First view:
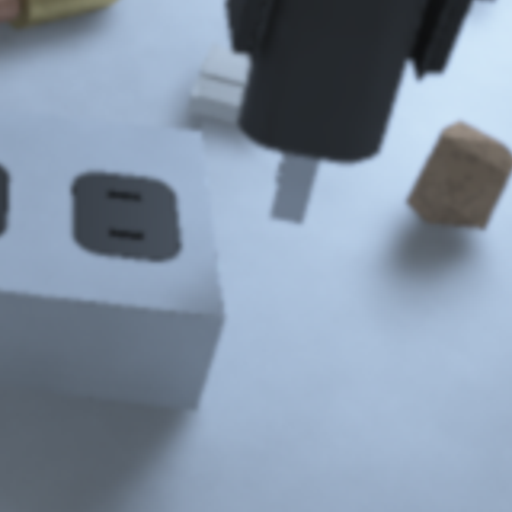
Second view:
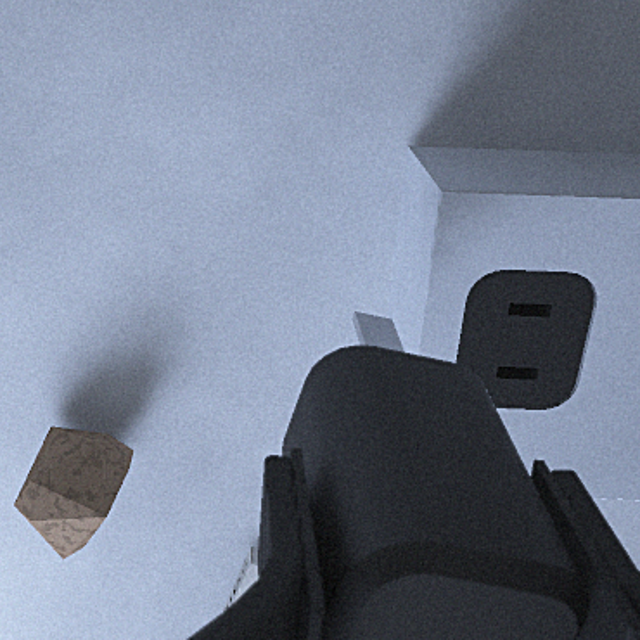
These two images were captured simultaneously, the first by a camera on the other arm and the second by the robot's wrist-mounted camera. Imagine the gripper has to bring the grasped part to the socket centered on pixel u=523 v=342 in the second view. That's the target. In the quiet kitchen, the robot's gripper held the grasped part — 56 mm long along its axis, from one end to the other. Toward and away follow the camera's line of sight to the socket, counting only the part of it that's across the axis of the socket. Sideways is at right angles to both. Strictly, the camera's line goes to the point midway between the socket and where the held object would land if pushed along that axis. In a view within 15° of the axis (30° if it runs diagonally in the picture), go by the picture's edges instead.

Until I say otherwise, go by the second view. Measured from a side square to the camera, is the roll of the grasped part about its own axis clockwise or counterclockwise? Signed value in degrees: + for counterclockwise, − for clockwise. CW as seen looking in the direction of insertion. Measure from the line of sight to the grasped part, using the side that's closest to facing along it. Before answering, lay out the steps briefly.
Across its tip, its midline runs from (341, 345) to (377, 353)
Square to the camera, that would run from (340, 354) to (378, 344)
So it's rolled about 32° clockwise
=> -32
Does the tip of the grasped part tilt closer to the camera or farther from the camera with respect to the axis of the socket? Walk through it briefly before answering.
If it were straight, the grasped part would be seen about 31° from end-on
It's seen about 36° from end-on
Its tail end leans 36 - 31 = 5° farther from the camera, so its tip points closer to the camera
=> Closer
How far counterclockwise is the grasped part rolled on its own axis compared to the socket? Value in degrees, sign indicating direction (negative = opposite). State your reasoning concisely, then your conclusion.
Across its tip, its midline runs from (341, 345) to (377, 353)
Matched to the socket, that would run from (340, 348) to (378, 350)
So it's rolled about 12° clockwise
=> -12
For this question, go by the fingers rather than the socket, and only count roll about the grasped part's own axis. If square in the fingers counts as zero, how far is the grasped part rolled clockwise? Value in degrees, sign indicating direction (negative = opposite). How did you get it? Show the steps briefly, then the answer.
Across its tip, its midline runs from (341, 345) to (377, 353)
Square in the fingers, that would run from (340, 348) to (378, 349)
So it's rolled about 12° clockwise
=> +12
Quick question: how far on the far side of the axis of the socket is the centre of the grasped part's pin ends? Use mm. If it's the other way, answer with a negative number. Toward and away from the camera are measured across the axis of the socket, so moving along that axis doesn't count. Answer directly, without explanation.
-17.6
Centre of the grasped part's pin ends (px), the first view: (288, 203)
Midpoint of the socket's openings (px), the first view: (125, 214)
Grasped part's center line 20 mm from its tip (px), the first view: (310, 118)
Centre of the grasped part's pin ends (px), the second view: (359, 349)
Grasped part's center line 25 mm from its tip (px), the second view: (389, 452)
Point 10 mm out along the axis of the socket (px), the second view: (543, 372)
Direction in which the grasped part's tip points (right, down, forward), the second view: [0.03, -0.44, 0.90]
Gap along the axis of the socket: 9.9 mm
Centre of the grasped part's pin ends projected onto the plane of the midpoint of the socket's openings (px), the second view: (350, 321)
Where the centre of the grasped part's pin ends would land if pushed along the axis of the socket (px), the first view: (276, 240)
